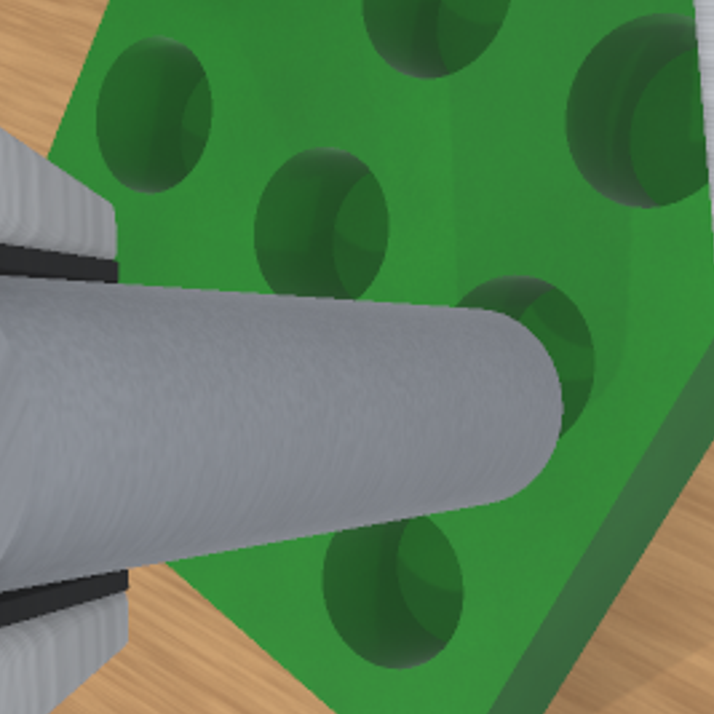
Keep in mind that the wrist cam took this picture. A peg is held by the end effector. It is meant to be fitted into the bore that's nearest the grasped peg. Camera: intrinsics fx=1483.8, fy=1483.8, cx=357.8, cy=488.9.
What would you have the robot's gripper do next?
Swing the peg's back end 2° further from the camera, pivoting on its tip. Move the peg 6.3 mm toward the top of the picture and 5.7 mm further from the camera. Then guide it straight in.

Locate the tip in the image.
(472, 407)

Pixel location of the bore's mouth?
(512, 364)

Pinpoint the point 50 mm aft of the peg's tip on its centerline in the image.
(278, 417)

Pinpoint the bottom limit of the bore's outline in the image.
(514, 453)

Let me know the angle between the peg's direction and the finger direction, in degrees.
12°

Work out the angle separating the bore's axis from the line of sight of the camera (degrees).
28°

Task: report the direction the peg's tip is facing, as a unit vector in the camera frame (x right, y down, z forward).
[0.52, -0.07, 0.85]

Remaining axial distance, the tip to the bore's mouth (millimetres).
24.0 mm

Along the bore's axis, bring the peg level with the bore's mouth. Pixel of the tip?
(545, 403)
